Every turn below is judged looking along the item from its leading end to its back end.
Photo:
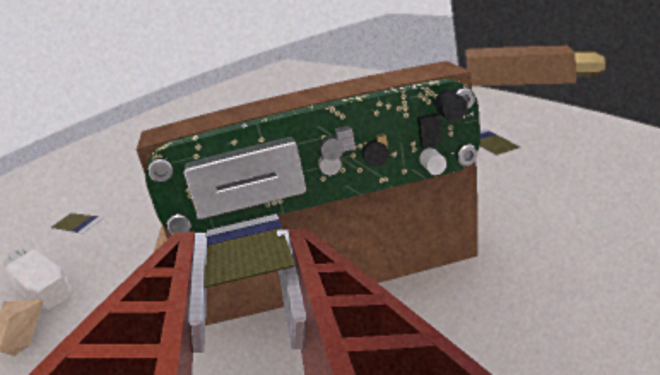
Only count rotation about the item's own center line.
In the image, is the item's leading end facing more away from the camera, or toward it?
Away
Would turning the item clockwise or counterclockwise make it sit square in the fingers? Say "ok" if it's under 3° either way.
Counterclockwise
